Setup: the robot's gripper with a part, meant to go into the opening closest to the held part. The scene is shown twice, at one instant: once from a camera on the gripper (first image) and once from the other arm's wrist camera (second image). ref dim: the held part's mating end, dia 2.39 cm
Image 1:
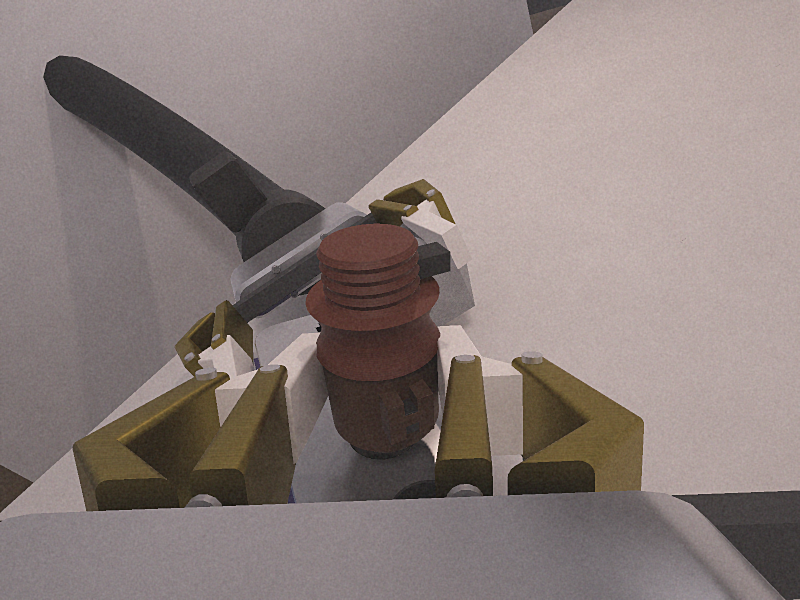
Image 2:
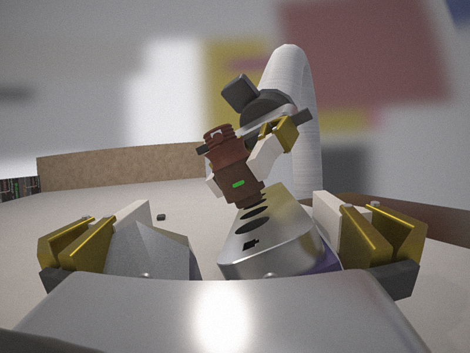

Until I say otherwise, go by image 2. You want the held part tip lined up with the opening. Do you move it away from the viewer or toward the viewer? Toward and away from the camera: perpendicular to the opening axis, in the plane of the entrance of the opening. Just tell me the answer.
Toward

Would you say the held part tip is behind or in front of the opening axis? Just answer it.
Behind

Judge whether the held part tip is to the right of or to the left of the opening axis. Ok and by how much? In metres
Right, 0.0006 m

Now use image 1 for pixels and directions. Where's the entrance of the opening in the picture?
(383, 430)

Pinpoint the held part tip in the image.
(387, 425)

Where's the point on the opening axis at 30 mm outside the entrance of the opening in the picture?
(375, 364)

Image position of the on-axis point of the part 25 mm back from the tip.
(381, 368)

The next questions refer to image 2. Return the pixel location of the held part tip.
(250, 203)

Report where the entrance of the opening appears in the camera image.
(253, 212)

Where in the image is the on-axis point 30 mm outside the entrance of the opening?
(238, 179)

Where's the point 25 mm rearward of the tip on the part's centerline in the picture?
(237, 176)

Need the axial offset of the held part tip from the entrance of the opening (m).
0.0076 m

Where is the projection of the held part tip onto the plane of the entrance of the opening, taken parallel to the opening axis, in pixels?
(253, 211)

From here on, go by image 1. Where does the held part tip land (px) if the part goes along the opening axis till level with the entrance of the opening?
(389, 441)
